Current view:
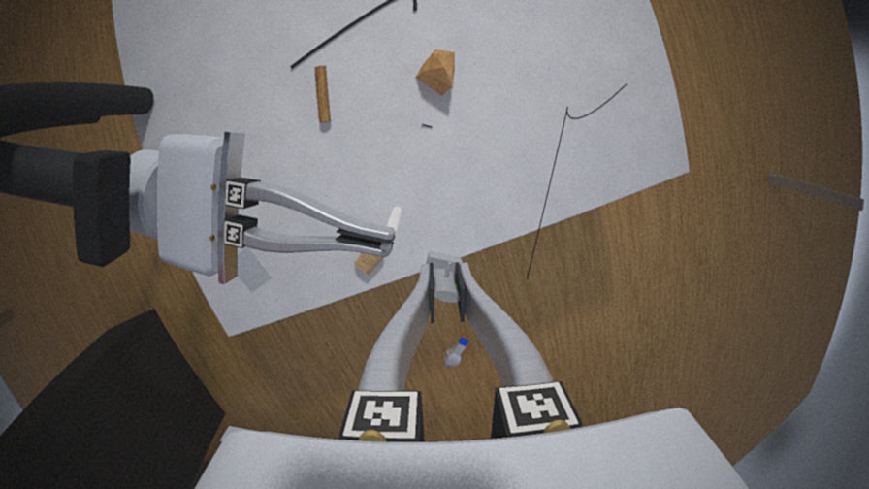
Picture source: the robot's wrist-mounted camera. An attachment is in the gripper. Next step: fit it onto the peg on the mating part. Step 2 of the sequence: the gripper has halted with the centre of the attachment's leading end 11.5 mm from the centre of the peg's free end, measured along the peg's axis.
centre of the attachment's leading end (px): [441, 266]
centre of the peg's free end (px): [385, 248]
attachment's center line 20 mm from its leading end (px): [444, 280]
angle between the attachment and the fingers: 2 degrees
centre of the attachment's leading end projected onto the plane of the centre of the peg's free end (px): [440, 259]
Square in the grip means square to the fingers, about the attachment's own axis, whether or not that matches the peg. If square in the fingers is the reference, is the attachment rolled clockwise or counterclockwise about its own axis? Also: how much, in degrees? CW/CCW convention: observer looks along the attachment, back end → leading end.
16 degrees clockwise
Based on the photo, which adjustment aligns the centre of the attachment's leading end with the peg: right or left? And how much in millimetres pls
31.4 mm left
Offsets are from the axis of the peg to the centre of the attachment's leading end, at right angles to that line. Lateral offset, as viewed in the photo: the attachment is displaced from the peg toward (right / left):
Right
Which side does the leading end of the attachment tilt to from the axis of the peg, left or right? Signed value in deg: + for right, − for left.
0
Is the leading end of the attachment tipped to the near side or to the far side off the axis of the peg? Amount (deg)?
0 degrees
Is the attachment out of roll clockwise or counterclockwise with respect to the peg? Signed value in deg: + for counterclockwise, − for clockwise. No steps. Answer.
1
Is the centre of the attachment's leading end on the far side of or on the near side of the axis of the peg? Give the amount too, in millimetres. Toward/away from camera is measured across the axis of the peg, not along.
5.0 mm to the far side
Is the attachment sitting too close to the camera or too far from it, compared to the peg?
Too far
